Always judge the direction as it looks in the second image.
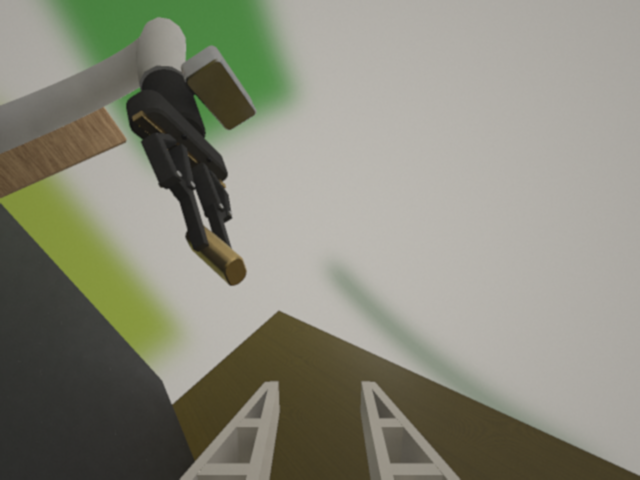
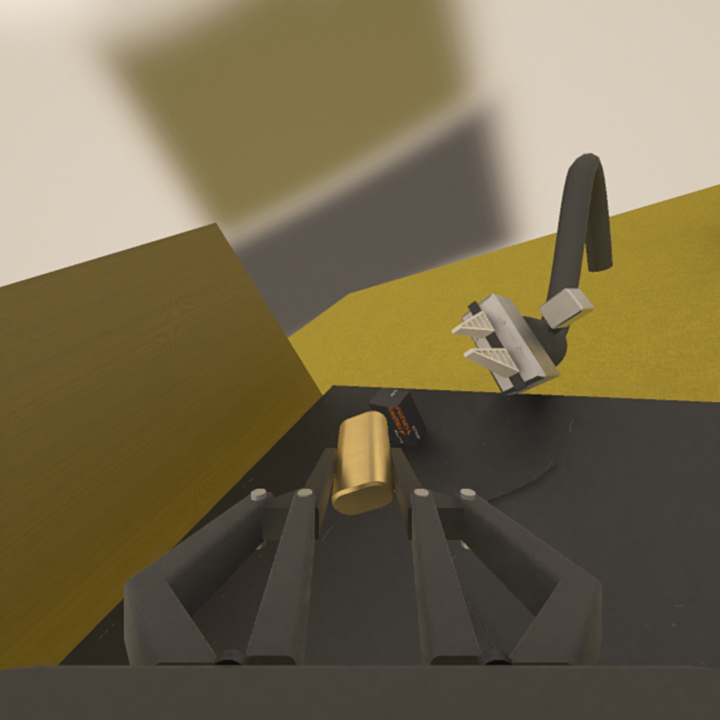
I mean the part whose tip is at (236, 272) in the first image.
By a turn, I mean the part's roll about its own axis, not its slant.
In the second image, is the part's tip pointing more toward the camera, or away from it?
away
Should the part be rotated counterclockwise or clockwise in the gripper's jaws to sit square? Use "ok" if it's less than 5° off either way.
clockwise
